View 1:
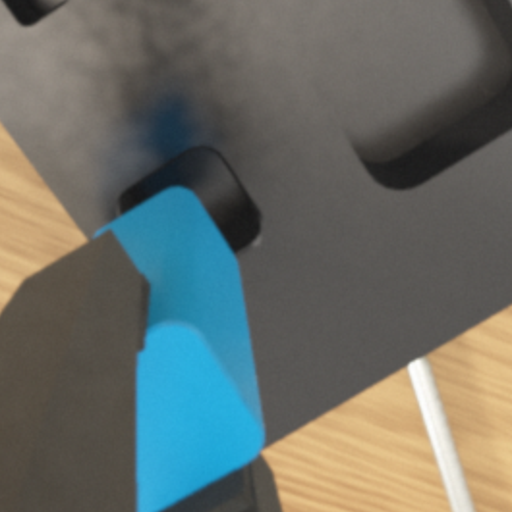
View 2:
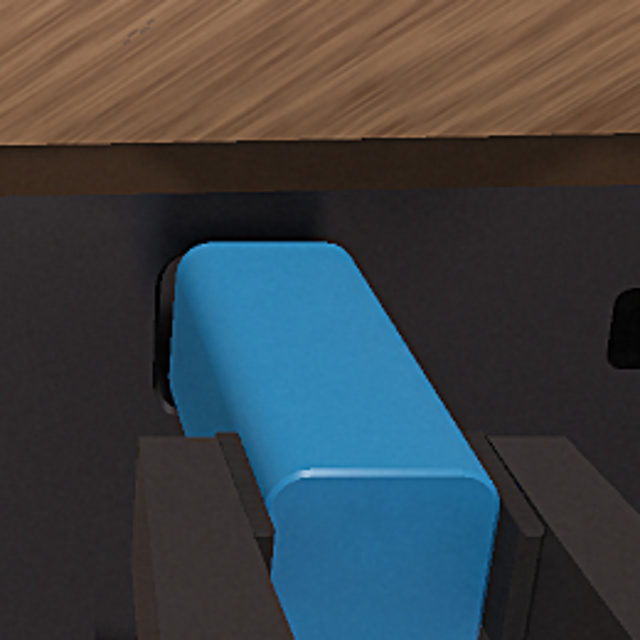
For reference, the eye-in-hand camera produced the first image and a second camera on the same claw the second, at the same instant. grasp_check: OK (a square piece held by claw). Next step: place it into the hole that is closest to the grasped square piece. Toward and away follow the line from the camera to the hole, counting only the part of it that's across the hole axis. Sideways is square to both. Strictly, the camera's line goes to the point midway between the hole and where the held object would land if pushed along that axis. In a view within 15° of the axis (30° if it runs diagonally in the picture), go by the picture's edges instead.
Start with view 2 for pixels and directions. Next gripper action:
Tilt the square piece's tail end 2° to the left, pivoting on its leading end. Shift the square piece 1.8 mm to the left and 5.1 mm further from the camera. Then push it straight in.
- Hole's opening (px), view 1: (191, 218)
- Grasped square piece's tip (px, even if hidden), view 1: (165, 256)
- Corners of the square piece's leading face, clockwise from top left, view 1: (87, 239), (183, 181), (243, 274), (147, 328)
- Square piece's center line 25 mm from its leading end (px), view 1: (162, 313)
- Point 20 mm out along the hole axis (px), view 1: (194, 258)
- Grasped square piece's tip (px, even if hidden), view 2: (259, 325)
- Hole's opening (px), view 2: (246, 334)
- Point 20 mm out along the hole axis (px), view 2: (268, 403)
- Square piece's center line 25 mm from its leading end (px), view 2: (302, 417)
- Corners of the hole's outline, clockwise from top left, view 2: (162, 254), (339, 251), (327, 412), (157, 414)
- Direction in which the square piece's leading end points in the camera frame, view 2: [0.00, -0.46, 0.89]
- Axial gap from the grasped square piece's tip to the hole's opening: 10.8 mm
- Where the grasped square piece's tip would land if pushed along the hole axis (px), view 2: (247, 291)
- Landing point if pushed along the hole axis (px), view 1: (165, 235)
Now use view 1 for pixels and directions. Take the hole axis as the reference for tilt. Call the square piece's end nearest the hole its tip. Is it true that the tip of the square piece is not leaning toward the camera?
Yes
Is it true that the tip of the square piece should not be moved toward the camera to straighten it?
No
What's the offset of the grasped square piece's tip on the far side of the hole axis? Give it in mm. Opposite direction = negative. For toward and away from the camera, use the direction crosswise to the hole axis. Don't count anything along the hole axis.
+2.9
